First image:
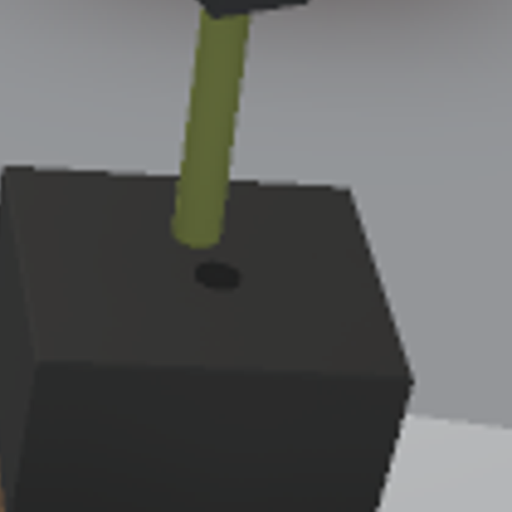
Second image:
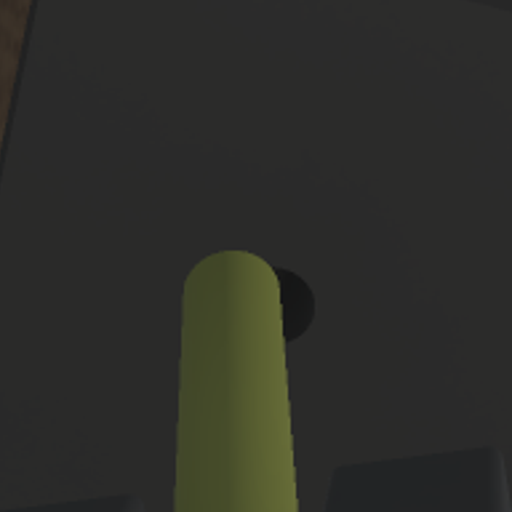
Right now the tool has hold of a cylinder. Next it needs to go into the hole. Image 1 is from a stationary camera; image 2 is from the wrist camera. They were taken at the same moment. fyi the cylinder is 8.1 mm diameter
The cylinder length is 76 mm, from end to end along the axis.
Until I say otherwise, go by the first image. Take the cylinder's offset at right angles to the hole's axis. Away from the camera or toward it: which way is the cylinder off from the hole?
toward

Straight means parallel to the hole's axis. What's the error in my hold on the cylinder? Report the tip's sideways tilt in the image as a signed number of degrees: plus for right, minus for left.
4°

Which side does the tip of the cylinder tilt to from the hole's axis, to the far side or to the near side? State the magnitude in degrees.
Near side, 4°

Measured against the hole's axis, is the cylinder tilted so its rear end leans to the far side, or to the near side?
Far side
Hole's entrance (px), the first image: (217, 276)
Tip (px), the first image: (195, 239)
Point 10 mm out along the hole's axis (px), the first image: (228, 229)
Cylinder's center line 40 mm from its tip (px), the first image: (224, 26)
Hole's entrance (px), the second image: (270, 306)
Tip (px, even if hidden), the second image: (231, 287)
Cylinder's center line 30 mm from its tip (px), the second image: (235, 464)
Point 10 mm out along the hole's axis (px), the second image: (262, 357)
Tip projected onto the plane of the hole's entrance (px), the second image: (241, 239)
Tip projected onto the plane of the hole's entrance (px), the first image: (185, 288)

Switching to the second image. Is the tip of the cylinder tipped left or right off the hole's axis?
Left
